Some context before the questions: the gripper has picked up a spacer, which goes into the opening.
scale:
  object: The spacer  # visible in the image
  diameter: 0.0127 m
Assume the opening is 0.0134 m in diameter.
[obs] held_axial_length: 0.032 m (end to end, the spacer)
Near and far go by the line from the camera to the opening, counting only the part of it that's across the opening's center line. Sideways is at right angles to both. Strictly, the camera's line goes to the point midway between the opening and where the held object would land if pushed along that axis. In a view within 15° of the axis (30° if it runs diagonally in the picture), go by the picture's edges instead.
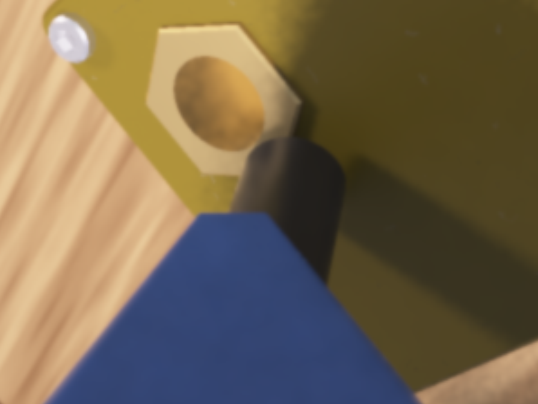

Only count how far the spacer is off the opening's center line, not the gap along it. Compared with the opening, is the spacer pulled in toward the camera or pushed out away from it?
Pulled in
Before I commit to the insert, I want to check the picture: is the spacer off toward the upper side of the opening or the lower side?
It's off toward the lower side in the picture.
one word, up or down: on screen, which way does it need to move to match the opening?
up
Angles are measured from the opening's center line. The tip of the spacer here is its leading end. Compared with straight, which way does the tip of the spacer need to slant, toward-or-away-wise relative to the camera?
Toward the camera
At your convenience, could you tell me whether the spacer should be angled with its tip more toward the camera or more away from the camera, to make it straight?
Toward
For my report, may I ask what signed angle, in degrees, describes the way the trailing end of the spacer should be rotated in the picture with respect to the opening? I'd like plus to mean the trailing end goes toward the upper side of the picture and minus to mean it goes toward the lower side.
+17°
